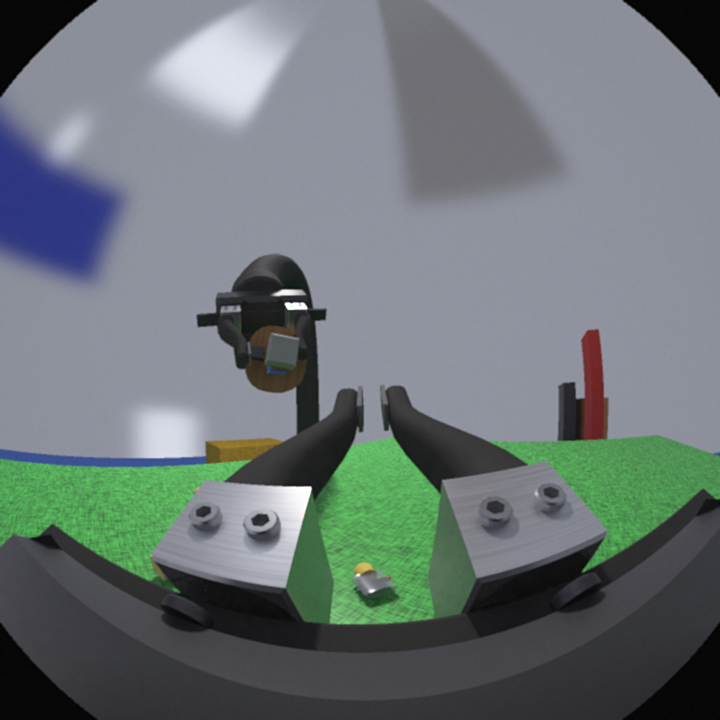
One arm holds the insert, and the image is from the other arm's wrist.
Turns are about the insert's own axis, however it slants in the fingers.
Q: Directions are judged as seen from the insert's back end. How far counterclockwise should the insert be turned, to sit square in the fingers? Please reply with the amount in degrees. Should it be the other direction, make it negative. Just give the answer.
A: -15
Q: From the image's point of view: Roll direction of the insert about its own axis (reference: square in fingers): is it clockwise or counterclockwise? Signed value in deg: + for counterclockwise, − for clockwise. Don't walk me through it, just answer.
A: -15
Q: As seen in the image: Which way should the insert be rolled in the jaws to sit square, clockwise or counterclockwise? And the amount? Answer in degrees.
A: counterclockwise, 15 deg
